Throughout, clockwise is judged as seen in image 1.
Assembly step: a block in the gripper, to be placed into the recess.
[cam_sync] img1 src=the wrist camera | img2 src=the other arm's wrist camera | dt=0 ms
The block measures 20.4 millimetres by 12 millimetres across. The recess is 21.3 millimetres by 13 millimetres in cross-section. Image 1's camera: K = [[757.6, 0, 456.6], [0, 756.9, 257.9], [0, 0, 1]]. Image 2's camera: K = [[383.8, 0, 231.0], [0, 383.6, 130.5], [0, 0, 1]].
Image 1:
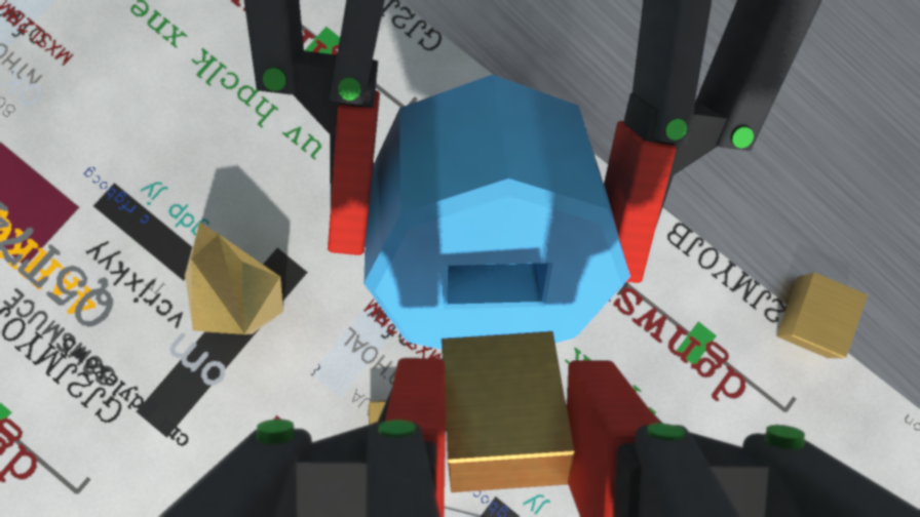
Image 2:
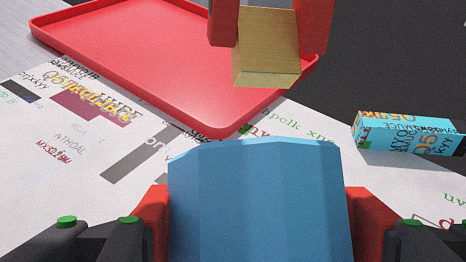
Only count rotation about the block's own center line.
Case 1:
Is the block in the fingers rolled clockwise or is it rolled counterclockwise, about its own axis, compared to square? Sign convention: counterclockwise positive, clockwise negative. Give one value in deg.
4

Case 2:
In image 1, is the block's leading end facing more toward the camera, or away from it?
Away
